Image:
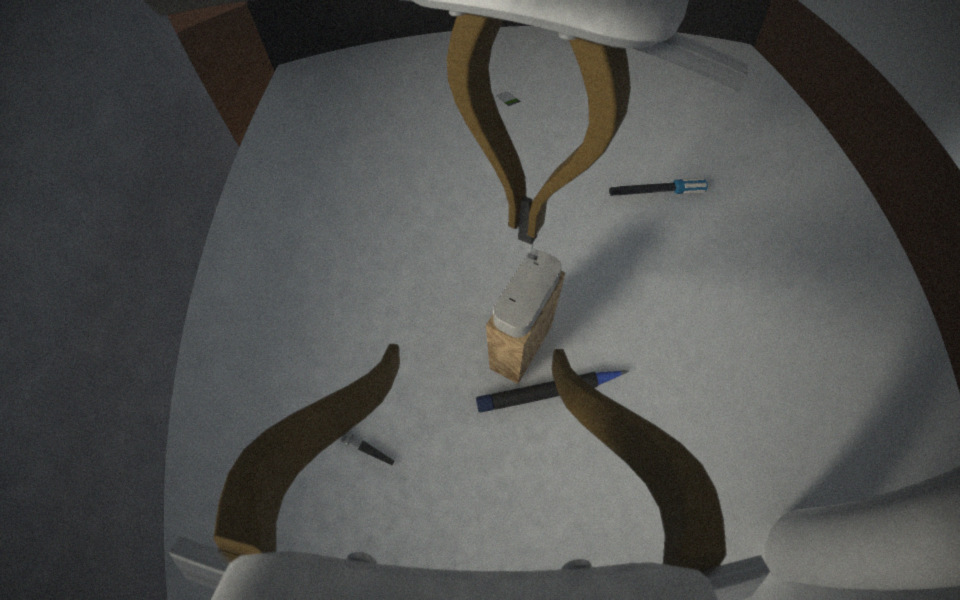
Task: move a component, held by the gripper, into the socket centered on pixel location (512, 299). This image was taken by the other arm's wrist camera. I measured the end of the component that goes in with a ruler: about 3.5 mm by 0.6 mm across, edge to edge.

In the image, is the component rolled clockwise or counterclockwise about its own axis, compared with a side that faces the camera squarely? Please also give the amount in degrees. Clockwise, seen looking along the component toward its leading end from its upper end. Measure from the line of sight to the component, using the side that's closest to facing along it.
Can't tell exactly from this view: somewhere between 43° clockwise and 1° counterclockwise. I'd look again from closer, or from another side.
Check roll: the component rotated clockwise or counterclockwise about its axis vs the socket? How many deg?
Unclear from this view: probably between 6° clockwise and 38° counterclockwise. A closer look or another angle would help.
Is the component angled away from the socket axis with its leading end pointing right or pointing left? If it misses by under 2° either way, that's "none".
Right
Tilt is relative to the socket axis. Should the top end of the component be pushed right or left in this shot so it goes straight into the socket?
Right.
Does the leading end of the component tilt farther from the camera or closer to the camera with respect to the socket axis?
Closer
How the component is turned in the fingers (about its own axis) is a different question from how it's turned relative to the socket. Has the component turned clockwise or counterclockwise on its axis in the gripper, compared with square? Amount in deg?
Can't tell exactly from this view: somewhere between 24° clockwise and 20° counterclockwise. A closer look or another angle would help.
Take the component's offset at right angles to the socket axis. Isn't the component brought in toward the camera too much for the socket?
No
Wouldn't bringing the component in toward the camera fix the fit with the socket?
Yes
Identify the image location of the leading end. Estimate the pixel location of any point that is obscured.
[528, 267]
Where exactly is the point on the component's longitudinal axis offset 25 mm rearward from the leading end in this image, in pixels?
[527, 241]
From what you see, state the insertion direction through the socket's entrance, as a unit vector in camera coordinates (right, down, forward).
[0.05, 0.46, 0.89]
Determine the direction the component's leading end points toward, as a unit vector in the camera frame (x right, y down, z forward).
[0.11, 0.49, 0.86]
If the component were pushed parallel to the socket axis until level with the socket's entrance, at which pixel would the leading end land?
[527, 278]
